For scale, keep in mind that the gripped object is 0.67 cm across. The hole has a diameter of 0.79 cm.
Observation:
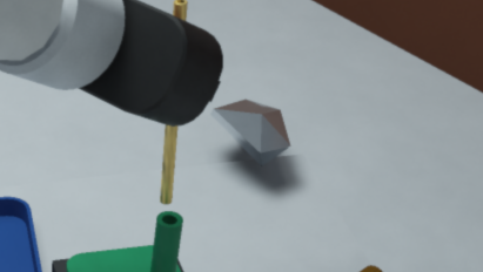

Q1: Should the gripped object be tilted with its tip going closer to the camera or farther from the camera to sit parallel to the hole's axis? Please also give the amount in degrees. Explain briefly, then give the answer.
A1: Tip at (165, 201)
50 mm back along its center line: (171, 122)
If it were straight, that would be at (175, 123)
The difference has a component of 1.4 px farther from the camera
At about 1.11 px/mm, that's 1.4 / 1.11 = 1.3 mm
Its top leans asin(1.3 / 50) = 1° that way, so its tip points closer to the camera
Answer: 1 deg farther

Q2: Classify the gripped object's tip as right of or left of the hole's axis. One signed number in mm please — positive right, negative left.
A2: -3.3

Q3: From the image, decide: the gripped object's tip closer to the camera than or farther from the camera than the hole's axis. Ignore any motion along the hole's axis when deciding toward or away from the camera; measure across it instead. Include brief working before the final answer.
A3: Tip at (165, 201), hole at (169, 219)
Gap along the axis ≈ 0.3 mm
Pushed straight in, it lands at (165, 201)
Its miss has a component of 17.2 px farther from the camera
Scale that way ≈ 1.16 px/mm
Offset = 17.2 / 1.16 = 14.8 mm
Answer: farther

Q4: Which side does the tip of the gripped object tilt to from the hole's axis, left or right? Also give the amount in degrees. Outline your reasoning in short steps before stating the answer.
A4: Tip at (165, 201)
50 mm back along its center line: (171, 122)
If it were straight, that would be at (175, 123)
The difference has a component of 4.0 px left
At about 1.97 px/mm, that's 4.0 / 1.97 = 2.0 mm
Its top leans asin(2.0 / 50) = 2° that way, so its tip points right
Answer: 2 deg right
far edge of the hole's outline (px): (170, 214)
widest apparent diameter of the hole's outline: 15 px
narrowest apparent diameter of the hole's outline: 9 px
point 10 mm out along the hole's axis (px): (171, 204)
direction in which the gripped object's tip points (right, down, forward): [0.03, 0.75, 0.67]
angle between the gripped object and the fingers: 55 deg
